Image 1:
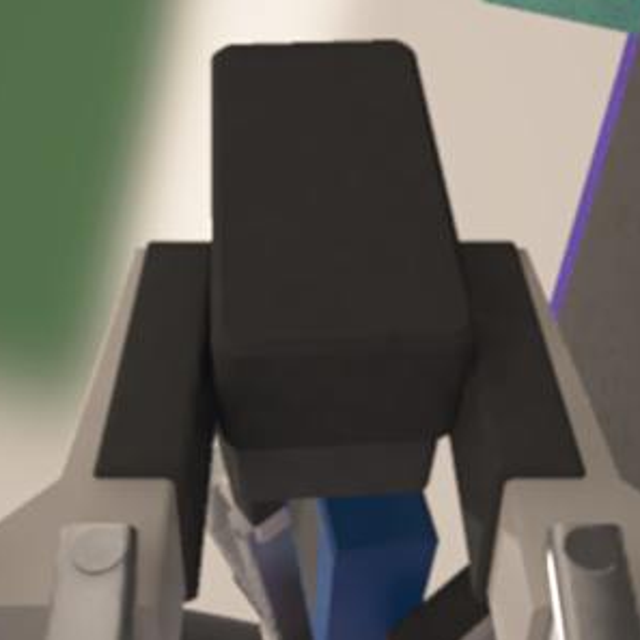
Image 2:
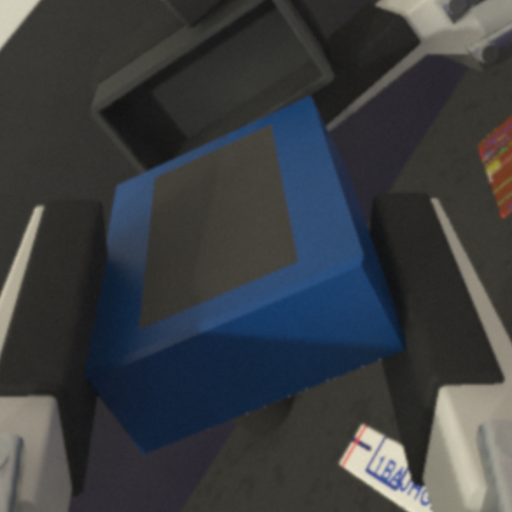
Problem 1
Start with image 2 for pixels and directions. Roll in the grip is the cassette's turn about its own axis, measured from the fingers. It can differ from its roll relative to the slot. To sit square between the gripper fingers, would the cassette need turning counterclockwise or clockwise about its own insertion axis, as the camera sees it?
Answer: Clockwise
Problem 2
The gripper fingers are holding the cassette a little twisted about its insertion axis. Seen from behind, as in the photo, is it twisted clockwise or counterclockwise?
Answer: Counterclockwise
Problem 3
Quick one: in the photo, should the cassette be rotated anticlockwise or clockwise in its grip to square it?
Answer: It should be rotated clockwise in its grip.
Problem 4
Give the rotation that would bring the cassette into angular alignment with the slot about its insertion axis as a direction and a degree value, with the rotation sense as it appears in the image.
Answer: anticlockwise 8 deg
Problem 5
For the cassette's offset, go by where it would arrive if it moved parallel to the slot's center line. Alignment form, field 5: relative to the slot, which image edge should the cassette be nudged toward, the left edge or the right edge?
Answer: Left edge
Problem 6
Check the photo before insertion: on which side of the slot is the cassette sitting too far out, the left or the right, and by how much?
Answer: The right, 3 mm
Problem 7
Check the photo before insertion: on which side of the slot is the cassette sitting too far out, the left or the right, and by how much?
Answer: The right, 3 mm
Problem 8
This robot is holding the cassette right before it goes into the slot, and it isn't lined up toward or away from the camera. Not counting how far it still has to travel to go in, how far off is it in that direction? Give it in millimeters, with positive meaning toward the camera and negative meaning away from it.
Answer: -6 mm
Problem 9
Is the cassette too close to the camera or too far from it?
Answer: Too far
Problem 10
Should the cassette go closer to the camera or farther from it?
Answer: Closer
